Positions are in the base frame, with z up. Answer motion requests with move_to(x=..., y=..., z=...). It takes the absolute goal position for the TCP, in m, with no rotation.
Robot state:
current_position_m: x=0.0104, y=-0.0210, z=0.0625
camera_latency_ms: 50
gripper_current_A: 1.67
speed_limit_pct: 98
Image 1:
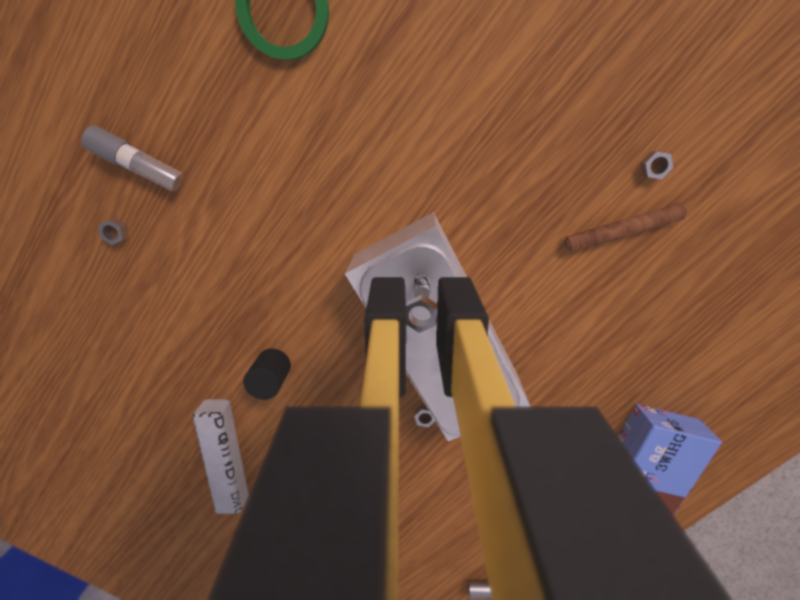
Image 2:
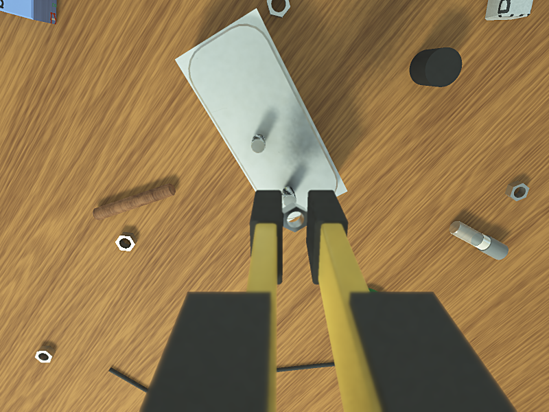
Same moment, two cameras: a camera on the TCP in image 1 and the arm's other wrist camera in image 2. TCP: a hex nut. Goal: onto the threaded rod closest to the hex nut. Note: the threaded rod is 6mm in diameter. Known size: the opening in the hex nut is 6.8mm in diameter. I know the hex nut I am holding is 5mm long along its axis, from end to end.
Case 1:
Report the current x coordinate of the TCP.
0.0104

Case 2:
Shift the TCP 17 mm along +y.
move_to(x=0.0104, y=-0.0040, z=0.0625)

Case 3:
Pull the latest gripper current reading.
1.67 A
